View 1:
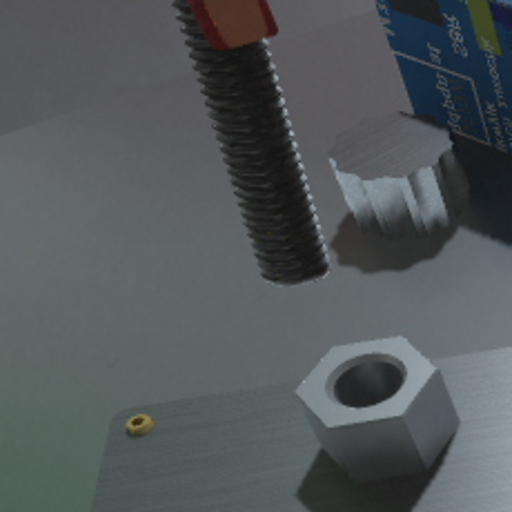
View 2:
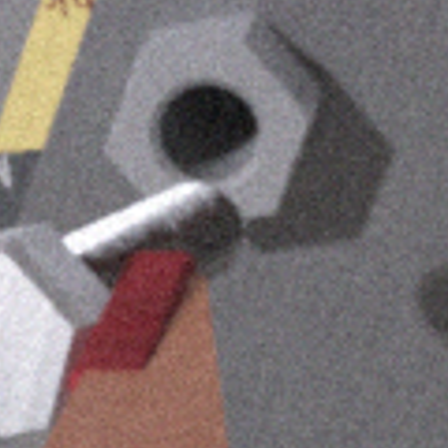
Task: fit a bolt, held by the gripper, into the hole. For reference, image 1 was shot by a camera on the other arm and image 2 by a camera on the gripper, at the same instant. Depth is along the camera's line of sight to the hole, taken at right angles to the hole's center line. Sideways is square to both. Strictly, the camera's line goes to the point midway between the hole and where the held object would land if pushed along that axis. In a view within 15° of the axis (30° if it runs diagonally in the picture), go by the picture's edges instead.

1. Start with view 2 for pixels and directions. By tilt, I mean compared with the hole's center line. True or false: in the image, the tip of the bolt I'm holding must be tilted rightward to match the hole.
False
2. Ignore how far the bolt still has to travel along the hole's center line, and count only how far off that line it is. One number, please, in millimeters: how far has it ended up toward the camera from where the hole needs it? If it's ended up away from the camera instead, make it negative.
-1 mm
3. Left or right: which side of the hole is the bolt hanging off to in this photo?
right
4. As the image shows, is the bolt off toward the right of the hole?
Yes
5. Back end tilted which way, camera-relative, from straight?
Toward the camera.
